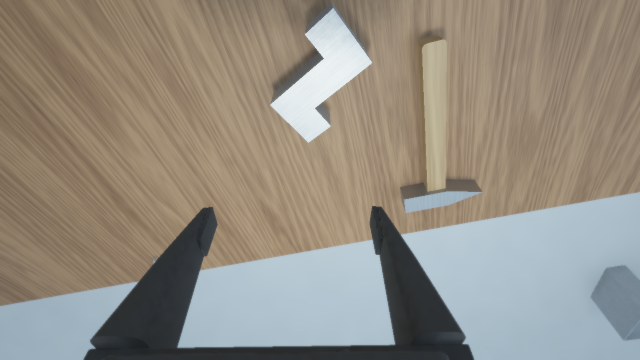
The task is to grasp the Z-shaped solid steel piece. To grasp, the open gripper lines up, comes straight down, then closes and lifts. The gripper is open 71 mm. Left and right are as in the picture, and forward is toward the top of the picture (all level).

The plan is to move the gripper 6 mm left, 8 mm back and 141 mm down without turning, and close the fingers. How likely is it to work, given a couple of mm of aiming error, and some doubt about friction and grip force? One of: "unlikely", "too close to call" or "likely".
likely

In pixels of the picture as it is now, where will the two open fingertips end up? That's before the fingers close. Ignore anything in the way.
(253, 101) and (338, 101)
